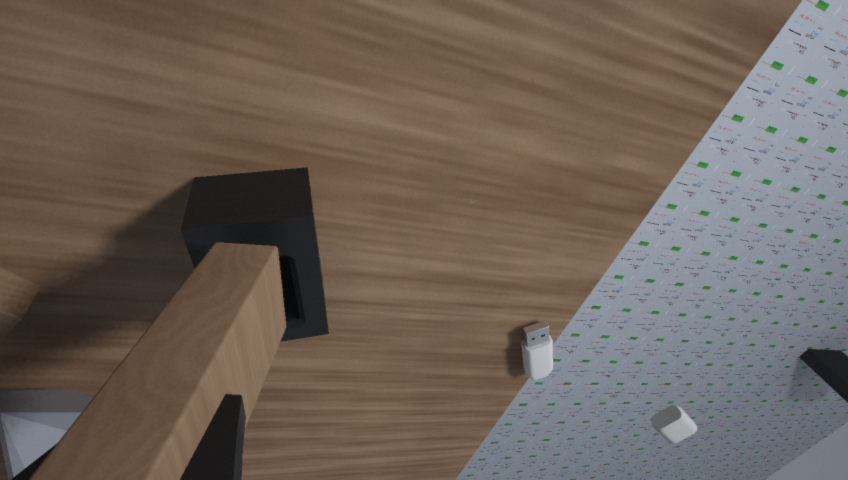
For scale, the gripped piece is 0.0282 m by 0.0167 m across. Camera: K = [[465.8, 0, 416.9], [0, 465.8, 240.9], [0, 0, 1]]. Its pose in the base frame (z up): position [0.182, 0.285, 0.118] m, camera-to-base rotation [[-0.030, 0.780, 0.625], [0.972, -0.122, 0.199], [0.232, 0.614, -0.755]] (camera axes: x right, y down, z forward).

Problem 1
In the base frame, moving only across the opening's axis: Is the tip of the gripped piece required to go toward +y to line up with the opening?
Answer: Yes
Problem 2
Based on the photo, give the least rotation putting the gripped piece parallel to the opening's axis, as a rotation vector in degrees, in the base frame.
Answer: [-15, 8, 0]
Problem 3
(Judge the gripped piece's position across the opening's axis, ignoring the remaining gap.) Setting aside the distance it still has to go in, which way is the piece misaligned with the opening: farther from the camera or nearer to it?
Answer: Nearer
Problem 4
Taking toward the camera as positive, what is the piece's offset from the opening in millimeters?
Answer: 16.9 mm
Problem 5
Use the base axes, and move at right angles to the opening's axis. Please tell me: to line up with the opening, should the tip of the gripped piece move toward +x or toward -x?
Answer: +x
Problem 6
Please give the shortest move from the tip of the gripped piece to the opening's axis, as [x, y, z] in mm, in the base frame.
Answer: [17.4, 0.9, 0.0]
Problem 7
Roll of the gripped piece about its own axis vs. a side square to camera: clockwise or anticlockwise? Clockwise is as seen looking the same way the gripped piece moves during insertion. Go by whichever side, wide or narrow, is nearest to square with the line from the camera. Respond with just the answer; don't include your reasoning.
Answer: Anticlockwise
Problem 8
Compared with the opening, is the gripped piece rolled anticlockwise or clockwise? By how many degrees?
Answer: 3° clockwise
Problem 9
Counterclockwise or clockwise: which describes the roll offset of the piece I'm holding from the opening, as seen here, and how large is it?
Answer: Clockwise, 3°.
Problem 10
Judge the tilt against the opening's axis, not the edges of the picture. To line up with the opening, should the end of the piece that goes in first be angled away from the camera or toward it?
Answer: toward
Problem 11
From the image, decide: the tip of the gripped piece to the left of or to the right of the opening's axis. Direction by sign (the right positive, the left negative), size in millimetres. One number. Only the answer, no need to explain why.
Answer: -4.2
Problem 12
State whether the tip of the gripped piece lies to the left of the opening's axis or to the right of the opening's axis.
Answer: Left
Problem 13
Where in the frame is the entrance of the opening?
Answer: (267, 297)
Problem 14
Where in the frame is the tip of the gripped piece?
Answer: (252, 287)
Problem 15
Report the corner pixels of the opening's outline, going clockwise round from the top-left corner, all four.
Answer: (228, 267), (288, 260), (300, 323), (247, 331)
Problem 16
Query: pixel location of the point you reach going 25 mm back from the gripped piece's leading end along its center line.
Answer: (216, 351)
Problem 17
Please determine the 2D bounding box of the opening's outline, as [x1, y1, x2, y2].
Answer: [228, 260, 300, 331]
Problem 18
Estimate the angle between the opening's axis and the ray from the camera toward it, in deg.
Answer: 44
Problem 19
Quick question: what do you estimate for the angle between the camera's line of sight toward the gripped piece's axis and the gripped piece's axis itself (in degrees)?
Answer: 41
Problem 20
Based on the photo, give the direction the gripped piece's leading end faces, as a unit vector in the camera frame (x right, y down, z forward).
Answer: [0.03, -0.51, 0.86]
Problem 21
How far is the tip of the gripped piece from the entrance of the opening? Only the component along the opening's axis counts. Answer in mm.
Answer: 13.3 mm
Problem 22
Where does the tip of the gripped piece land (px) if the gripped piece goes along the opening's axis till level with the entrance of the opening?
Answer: (253, 256)
